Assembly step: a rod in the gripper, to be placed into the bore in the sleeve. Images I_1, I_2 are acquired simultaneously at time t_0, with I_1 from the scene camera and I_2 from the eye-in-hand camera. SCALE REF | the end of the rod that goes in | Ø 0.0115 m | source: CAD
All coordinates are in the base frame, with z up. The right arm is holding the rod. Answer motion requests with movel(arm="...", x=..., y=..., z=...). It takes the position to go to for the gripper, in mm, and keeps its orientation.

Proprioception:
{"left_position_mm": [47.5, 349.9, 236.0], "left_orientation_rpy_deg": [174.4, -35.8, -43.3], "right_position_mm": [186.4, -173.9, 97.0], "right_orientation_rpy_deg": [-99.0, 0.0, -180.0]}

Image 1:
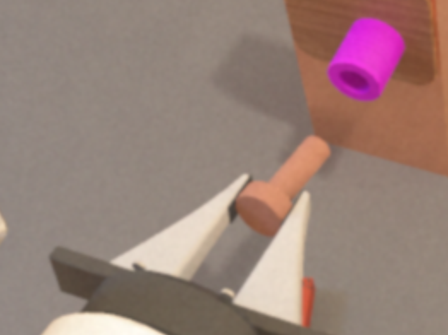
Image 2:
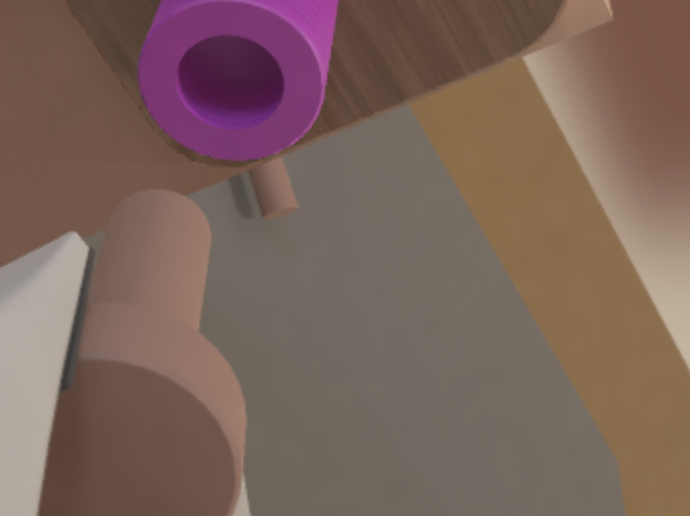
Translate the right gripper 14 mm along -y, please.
movel(arm="right", x=186.4, y=-187.9, z=97.0)
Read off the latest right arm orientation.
[-99.0, 0.0, -180.0]
